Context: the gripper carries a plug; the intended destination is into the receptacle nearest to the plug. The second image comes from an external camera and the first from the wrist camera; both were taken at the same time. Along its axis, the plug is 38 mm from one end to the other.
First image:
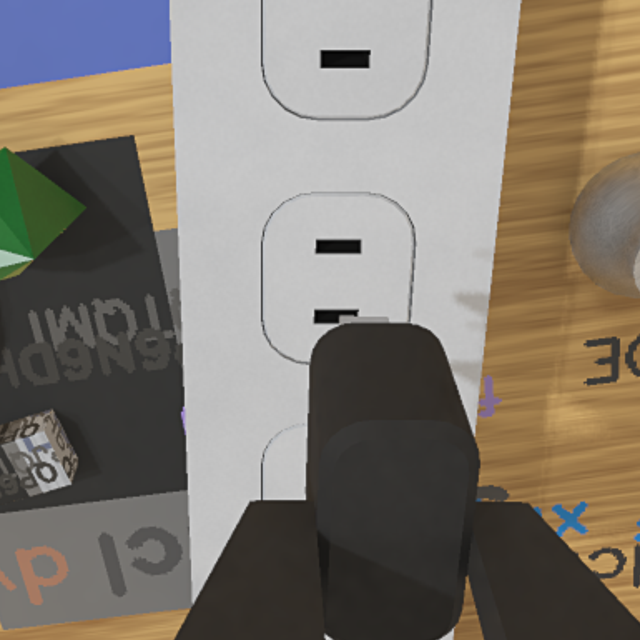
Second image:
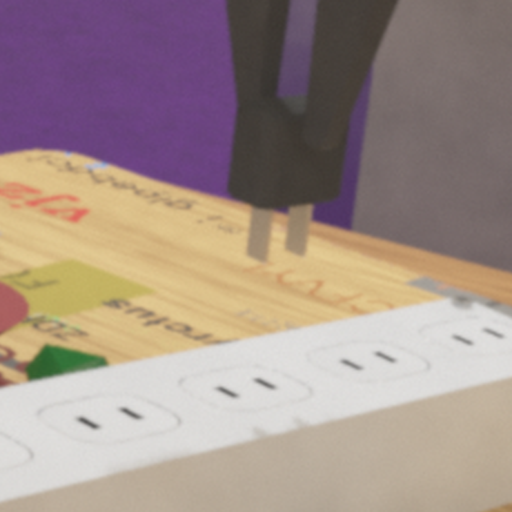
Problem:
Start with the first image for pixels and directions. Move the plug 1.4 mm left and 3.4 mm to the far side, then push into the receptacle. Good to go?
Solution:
Yes. It's already straight, so go ahead.
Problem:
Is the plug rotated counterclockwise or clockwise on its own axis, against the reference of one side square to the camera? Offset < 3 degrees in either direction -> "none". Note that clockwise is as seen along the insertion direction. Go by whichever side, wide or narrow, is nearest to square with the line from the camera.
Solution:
clockwise
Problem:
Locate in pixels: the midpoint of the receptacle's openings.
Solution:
(337, 282)
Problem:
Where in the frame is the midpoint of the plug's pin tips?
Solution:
(361, 362)
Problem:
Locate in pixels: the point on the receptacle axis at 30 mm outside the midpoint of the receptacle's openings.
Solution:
(352, 371)
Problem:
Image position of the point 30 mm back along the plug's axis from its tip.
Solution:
(385, 498)
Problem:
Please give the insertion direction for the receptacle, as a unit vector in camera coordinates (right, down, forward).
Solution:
[-0.01, -0.43, 0.90]
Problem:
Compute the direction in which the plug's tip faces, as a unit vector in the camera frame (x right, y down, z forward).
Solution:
[-0.01, -0.43, 0.90]
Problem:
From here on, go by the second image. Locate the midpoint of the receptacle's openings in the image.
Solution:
(246, 387)
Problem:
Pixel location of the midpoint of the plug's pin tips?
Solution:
(275, 257)
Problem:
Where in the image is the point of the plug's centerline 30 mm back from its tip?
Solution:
(290, 138)
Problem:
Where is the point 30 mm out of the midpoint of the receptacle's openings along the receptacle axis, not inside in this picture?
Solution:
(260, 273)
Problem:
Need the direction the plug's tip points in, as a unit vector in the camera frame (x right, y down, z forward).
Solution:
[-0.16, 0.93, 0.32]
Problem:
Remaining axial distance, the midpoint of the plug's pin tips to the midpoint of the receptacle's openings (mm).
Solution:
33.9 mm
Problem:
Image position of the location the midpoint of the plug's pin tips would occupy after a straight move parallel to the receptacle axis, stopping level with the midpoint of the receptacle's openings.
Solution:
(259, 386)
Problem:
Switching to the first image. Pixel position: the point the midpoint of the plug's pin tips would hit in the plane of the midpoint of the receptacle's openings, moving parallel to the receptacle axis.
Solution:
(342, 261)
